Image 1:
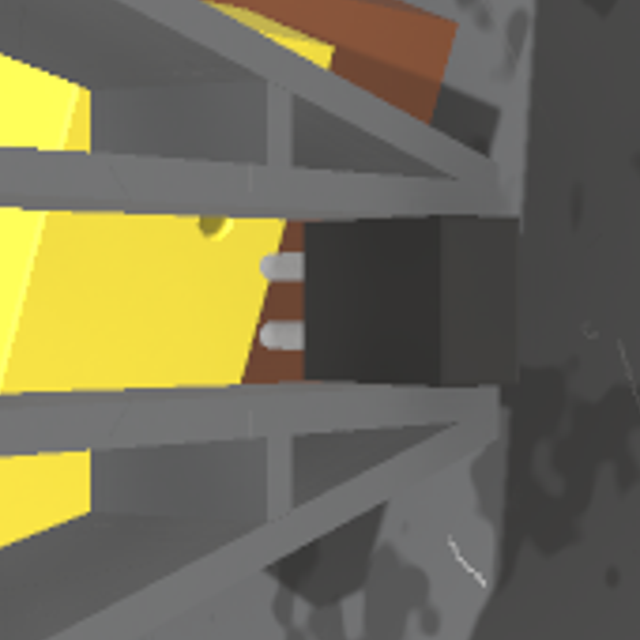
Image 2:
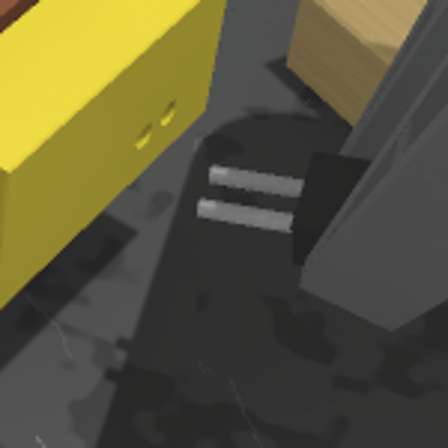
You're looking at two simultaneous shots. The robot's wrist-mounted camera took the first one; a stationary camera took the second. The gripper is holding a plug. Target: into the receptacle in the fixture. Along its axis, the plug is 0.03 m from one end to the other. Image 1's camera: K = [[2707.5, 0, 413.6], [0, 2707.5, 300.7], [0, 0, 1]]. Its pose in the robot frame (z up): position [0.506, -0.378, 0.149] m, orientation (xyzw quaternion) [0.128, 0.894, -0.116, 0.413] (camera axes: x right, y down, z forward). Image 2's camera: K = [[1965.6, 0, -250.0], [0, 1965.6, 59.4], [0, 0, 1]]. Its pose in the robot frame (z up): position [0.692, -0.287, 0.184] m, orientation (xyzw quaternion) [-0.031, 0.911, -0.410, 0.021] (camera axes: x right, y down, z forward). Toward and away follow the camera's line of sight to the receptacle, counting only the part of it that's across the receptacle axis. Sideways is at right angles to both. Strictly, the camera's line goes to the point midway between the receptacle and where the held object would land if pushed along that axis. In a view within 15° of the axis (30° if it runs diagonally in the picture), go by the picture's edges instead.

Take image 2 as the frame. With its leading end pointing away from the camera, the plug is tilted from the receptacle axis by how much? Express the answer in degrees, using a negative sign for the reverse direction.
-5
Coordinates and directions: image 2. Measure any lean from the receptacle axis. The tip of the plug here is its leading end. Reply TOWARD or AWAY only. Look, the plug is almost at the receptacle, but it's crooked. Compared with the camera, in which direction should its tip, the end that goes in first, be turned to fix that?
AWAY
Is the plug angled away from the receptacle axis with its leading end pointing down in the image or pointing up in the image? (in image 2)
Down
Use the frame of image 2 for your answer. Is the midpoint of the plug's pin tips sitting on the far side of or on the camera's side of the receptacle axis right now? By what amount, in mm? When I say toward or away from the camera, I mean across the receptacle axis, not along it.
4 mm to the camera's side
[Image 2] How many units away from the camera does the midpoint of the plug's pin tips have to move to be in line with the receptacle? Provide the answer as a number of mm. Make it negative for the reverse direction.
+4
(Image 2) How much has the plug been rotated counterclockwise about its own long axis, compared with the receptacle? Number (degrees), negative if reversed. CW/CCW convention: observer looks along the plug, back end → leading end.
+7
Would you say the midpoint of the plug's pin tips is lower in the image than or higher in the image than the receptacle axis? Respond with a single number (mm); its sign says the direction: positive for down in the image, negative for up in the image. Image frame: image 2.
+4
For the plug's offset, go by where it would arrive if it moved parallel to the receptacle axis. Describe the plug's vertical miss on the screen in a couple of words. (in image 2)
Too far down
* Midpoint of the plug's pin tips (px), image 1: (271, 301)
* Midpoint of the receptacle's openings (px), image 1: (225, 188)
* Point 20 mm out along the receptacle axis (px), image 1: (372, 266)
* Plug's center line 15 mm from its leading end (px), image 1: (370, 301)
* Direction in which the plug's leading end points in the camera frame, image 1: [-0.50, 0.00, 0.86]
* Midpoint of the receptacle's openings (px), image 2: (156, 124)
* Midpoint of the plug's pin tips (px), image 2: (205, 190)
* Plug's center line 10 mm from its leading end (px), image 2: (297, 206)
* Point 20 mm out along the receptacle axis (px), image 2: (312, 206)
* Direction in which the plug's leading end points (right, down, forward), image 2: [-0.90, -0.14, 0.42]
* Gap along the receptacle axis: 10 mm
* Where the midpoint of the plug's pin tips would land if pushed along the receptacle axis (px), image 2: (128, 149)
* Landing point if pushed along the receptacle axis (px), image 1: (201, 260)
